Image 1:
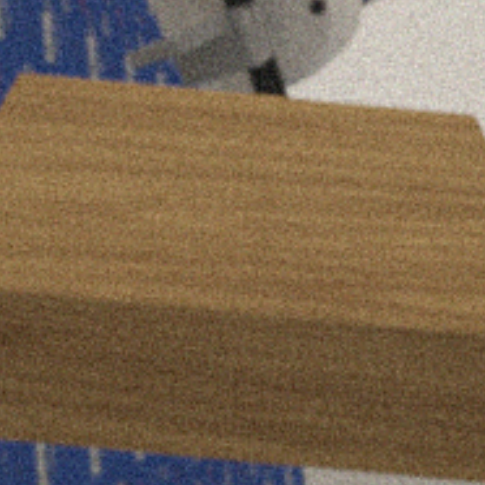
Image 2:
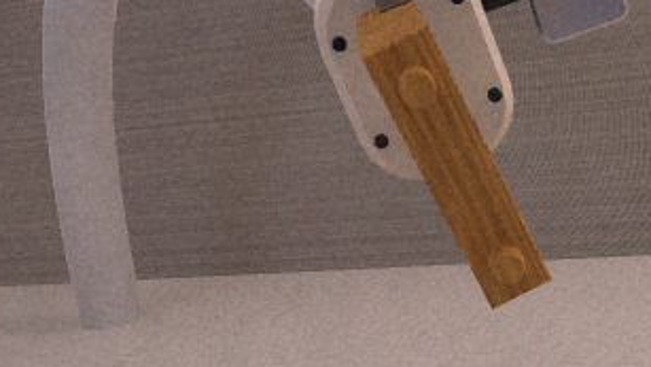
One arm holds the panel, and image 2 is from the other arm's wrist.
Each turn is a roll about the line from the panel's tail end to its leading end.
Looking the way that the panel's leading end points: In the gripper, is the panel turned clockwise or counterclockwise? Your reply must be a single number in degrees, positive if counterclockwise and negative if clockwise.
-5
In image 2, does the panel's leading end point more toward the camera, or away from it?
Toward
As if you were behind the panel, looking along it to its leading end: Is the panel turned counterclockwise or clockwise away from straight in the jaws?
Clockwise
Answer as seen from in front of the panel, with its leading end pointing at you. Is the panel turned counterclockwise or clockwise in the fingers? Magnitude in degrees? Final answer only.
Counterclockwise, 5 degrees
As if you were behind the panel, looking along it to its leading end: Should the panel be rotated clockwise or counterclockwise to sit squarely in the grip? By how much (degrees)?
Counterclockwise, 5 degrees
